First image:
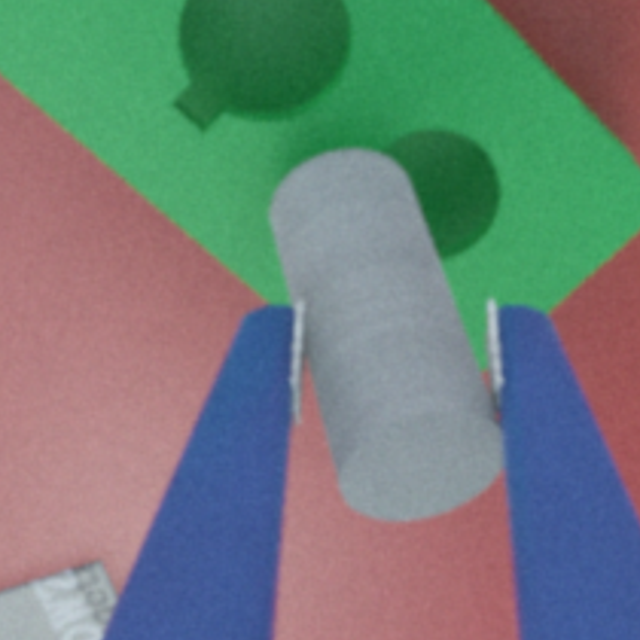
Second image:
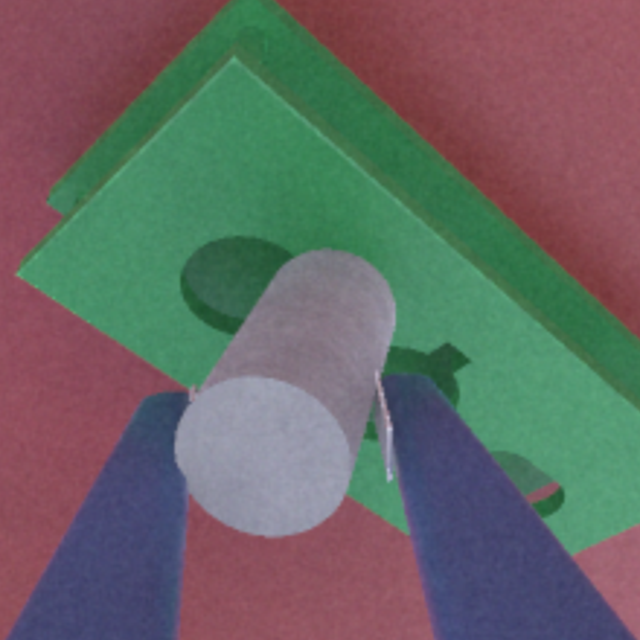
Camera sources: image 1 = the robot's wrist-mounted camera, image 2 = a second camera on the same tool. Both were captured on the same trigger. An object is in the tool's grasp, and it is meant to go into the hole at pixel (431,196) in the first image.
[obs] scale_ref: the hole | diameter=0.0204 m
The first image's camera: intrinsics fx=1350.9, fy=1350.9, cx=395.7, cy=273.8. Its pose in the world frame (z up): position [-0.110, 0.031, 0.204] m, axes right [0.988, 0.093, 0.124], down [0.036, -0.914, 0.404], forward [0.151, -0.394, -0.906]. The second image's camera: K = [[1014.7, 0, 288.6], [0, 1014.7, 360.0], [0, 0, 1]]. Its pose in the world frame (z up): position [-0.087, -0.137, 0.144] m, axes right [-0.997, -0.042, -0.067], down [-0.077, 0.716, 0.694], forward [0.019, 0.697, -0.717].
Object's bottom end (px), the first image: (341, 206)
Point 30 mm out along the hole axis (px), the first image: (467, 282)
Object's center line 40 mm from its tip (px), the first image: (411, 426)
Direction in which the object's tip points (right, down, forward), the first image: [-0.23, -0.69, 0.69]
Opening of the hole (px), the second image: (245, 288)
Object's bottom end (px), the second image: (330, 312)
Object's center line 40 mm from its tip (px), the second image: (273, 433)
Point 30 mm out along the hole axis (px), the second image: (223, 432)
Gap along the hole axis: 4.4 mm
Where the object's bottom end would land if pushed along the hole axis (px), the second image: (331, 293)
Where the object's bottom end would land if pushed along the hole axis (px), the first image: (338, 195)

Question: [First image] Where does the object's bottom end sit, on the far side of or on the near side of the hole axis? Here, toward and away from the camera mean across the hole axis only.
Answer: Near side

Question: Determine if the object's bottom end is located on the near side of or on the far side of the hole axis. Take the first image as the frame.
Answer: Near side

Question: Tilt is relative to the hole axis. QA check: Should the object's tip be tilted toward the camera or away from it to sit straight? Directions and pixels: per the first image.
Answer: The tip should be tilted 21.6° away from the camera.

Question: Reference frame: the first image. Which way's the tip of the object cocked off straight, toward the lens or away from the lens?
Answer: Toward

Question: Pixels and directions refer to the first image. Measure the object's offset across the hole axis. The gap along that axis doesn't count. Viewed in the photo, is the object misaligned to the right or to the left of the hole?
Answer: Left

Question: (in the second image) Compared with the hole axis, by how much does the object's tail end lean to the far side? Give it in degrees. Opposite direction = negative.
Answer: -19.5

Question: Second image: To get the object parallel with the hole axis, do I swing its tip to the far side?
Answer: No
